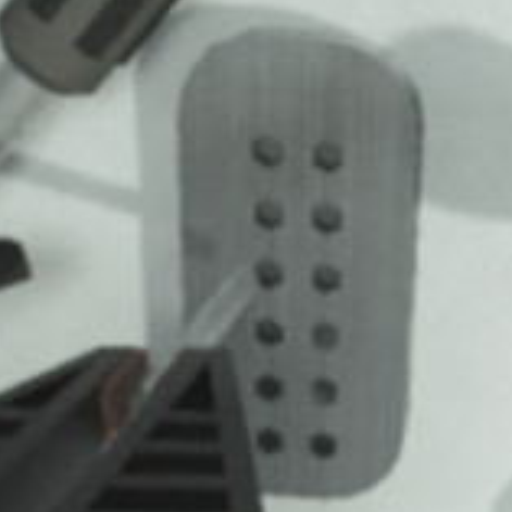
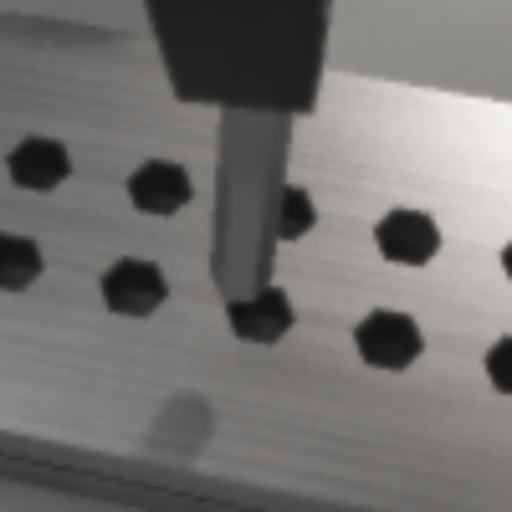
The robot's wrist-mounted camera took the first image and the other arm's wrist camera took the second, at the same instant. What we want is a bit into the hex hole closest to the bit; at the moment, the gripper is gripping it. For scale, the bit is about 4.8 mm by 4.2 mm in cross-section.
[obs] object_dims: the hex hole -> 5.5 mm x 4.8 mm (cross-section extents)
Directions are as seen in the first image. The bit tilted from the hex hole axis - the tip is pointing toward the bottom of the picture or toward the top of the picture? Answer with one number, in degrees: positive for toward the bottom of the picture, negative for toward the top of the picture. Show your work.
Tip at (245, 281)
30 mm back along its center line: (192, 346)
If it were straight, that would be at (203, 347)
The difference has a component of 1.1 px toward the top of the picture
At about 6.54 px/mm, that's 1.1 / 6.54 = 0.2 mm
Its back end leans asin(0.2 / 30) = 0° that way
=> 0

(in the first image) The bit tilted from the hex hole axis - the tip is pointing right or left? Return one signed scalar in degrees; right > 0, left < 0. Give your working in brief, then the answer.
Tip at (245, 281)
30 mm back along its center line: (192, 346)
If it were straight, that would be at (203, 347)
The difference has a component of 10.5 px left
At about 6.95 px/mm, that's 10.5 / 6.95 = 1.5 mm
Its back end leans asin(1.5 / 30) = 3° that way, so its tip points right
=> 3

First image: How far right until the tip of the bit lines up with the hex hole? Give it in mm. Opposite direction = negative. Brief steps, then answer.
Tip at (245, 281), hex hole at (267, 274)
Gap along the axis ≈ 9.2 mm
Pushed straight in, it lands at (256, 264)
Its miss has a component of 10.7 px left
Scale that way ≈ 5.83 px/mm
Offset = 10.7 / 5.83 = 1.8 mm
=> 1.8

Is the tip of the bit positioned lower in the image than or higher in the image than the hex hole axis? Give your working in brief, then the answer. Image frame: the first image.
Tip at (245, 281), hex hole at (267, 274)
Gap along the axis ≈ 9.2 mm
Pushed straight in, it lands at (256, 264)
Its miss has a component of 10.5 px toward the top of the picture
Scale that way ≈ 5.61 px/mm
Offset = 10.5 / 5.61 = 1.9 mm
=> Higher
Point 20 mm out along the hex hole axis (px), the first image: (244, 314)
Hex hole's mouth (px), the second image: (260, 313)
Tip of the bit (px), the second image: (240, 277)
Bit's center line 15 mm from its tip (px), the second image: (249, 187)
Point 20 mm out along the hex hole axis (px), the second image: (277, 189)
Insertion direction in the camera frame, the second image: [0.02, 0.45, 0.89]
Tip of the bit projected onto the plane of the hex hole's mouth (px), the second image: (234, 329)

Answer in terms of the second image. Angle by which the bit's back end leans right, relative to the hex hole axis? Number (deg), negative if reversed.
0

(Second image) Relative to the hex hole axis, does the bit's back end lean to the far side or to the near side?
Near side

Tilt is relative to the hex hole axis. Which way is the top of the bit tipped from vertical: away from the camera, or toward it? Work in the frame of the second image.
toward

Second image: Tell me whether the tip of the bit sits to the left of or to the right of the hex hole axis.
Left
